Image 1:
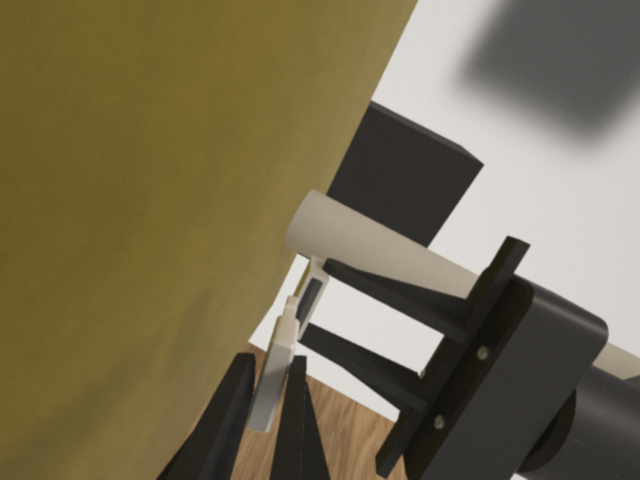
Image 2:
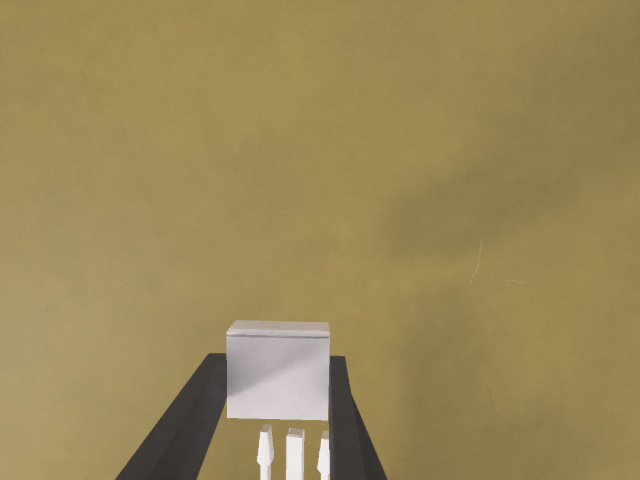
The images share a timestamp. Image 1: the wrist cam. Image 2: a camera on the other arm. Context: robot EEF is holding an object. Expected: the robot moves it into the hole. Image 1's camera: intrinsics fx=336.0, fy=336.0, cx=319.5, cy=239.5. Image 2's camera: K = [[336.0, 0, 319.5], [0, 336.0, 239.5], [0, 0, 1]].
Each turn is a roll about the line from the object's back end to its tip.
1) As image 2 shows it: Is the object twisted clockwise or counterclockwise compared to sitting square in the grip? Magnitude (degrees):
Counterclockwise, 15 degrees
